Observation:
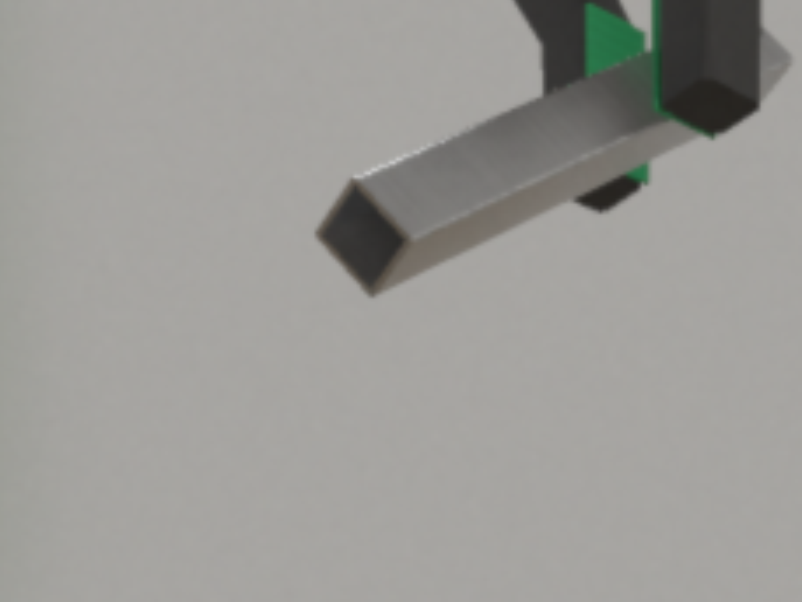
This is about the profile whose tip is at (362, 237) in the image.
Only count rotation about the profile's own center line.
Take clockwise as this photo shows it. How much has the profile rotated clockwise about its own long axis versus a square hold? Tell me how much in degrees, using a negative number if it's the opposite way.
-15

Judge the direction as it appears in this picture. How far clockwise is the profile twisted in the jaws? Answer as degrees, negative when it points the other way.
-15

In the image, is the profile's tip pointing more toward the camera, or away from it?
Toward

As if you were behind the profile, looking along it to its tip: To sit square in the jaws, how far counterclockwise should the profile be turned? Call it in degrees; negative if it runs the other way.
+15
